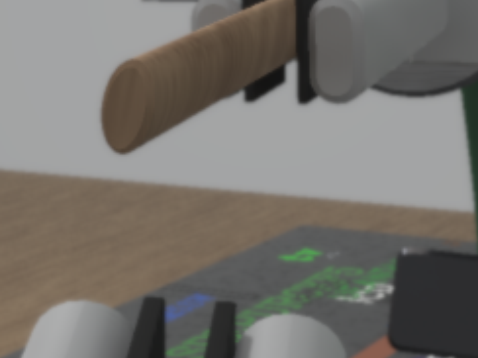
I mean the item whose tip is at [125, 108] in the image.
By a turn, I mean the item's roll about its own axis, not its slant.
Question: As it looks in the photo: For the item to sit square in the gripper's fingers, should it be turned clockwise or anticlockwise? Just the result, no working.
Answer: Anticlockwise

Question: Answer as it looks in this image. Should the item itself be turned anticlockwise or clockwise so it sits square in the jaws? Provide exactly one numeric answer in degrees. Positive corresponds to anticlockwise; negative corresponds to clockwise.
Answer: +13

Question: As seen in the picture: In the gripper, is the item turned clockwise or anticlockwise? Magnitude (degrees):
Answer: Clockwise, 13°
